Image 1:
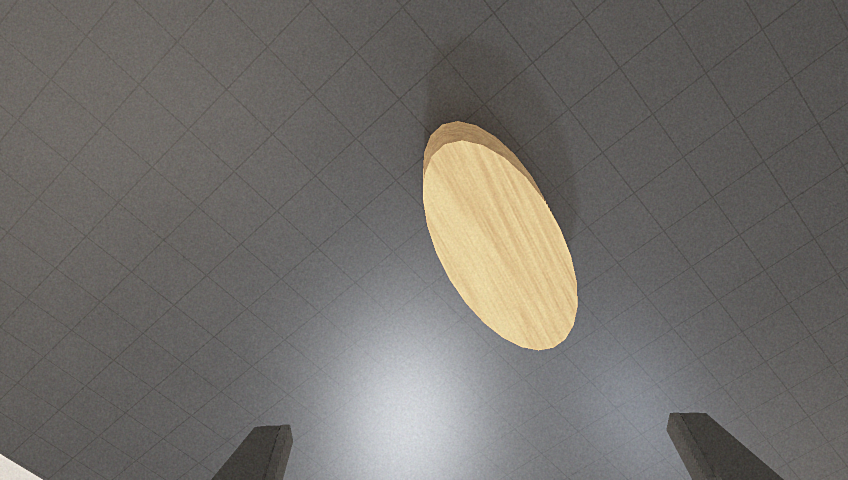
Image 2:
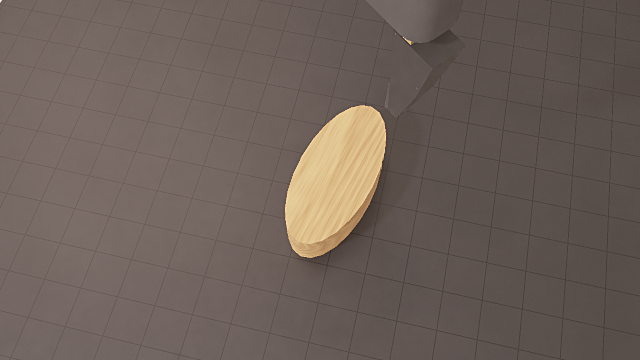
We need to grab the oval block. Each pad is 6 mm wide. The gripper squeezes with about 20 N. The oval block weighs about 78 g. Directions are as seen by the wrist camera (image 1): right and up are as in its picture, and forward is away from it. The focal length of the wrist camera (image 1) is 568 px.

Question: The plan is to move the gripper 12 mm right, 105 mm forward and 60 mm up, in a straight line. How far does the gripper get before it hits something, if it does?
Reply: All the way
